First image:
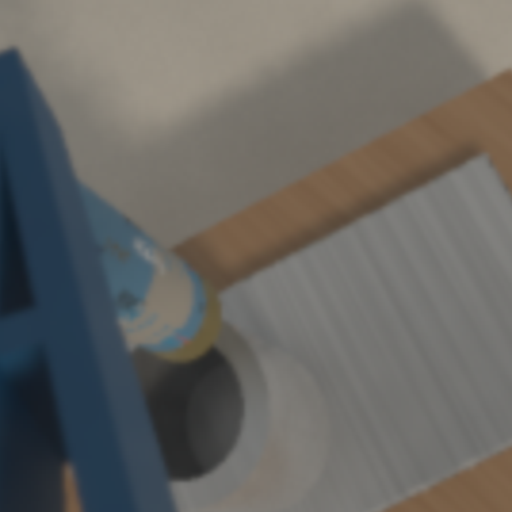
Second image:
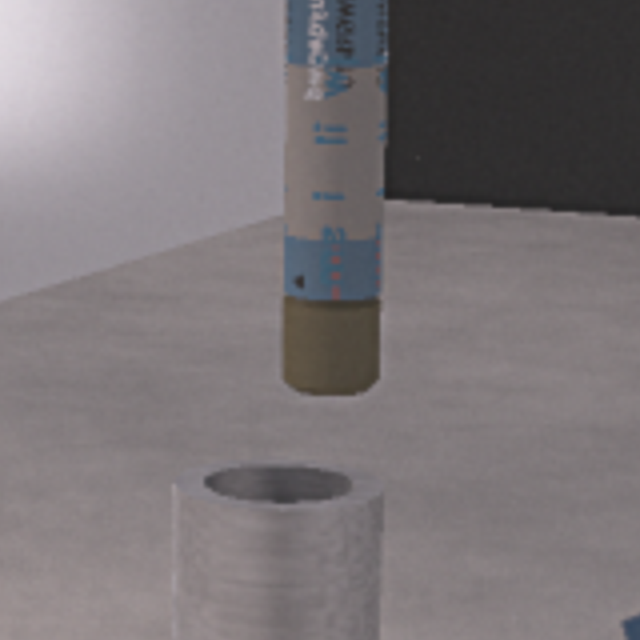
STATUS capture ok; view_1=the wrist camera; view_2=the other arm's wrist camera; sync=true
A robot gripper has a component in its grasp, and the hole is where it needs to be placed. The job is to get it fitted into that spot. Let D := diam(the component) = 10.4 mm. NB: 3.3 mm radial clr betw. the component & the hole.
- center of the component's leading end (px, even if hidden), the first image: [180, 315]
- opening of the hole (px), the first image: [176, 405]
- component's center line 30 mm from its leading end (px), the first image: [114, 273]
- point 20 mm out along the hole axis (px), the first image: [129, 392]
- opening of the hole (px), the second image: [279, 483]
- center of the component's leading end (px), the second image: [330, 387]
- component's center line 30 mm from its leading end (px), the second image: [335, 105]
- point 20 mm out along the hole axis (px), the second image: [283, 306]
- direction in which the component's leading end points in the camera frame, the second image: [-0.01, 0.97, 0.23]
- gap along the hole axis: 0.013 m
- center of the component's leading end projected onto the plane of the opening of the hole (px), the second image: [327, 504]
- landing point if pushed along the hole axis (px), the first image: [206, 328]
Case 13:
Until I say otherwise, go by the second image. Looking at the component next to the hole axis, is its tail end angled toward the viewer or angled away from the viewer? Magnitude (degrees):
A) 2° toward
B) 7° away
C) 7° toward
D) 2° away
A
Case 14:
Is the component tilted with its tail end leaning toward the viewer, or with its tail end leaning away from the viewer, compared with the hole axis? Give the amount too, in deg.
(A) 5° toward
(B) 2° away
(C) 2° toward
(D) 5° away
C
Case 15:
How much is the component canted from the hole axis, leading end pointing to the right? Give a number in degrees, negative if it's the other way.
1
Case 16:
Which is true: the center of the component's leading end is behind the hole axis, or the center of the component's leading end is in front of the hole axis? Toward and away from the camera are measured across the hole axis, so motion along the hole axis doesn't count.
in front
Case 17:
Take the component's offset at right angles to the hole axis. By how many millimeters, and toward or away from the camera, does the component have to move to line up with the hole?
8 mm away from the camera.
